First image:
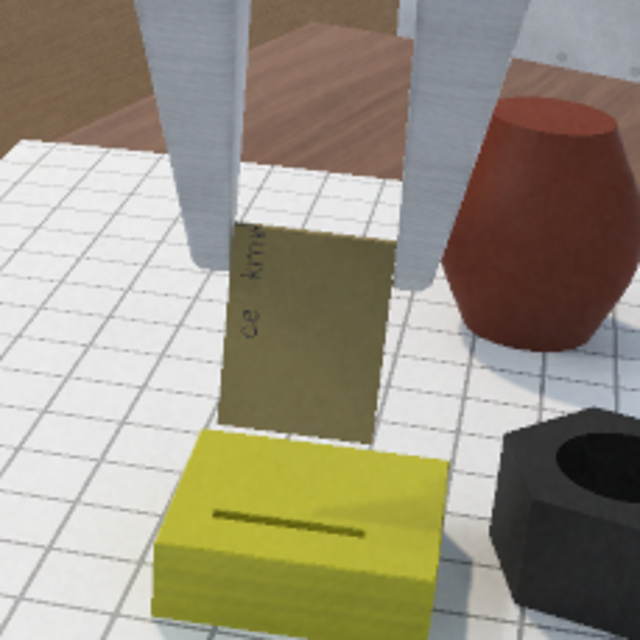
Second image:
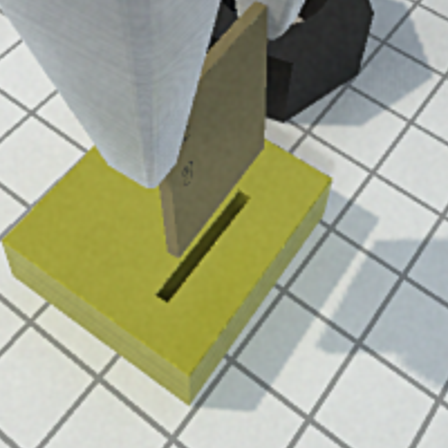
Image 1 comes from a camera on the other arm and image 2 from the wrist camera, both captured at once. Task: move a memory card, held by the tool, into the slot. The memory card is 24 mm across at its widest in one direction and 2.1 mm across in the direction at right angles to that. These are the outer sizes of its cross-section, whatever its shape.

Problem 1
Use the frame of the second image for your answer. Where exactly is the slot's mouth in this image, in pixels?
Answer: (205, 243)
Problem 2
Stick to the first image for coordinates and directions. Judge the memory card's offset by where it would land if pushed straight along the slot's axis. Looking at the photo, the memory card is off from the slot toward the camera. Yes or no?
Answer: Yes
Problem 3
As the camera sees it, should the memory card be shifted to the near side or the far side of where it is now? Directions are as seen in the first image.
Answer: the far side
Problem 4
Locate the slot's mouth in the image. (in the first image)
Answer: (289, 523)
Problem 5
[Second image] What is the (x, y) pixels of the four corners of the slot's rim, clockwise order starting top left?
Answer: (239, 189), (250, 196), (167, 302), (155, 294)
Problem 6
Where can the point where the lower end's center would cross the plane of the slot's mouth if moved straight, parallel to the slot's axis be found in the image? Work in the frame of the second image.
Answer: (214, 250)
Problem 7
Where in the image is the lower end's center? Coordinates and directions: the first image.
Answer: (294, 432)
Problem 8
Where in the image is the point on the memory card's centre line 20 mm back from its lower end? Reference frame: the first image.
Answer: (307, 309)
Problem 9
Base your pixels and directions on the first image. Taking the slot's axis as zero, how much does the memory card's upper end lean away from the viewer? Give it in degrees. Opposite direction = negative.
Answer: 5
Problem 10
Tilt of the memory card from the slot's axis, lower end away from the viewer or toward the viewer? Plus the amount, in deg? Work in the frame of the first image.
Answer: 5 degrees toward
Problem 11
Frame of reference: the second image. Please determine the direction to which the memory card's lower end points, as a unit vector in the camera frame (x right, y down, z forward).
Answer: [0.00, 0.69, 0.72]
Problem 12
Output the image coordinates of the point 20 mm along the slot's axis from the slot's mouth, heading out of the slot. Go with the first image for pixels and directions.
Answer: (298, 411)
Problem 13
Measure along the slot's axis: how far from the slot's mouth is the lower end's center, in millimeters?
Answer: 17.3 mm
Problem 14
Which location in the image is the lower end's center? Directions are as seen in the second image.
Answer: (218, 197)
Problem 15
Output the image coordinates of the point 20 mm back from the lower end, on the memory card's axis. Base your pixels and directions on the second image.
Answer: (215, 115)
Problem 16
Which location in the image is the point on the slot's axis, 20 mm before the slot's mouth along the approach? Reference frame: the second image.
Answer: (208, 181)
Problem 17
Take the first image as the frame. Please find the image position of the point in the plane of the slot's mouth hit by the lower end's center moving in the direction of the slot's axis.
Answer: (286, 529)
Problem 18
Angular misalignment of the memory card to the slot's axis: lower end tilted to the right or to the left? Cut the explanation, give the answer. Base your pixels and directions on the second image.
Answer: right
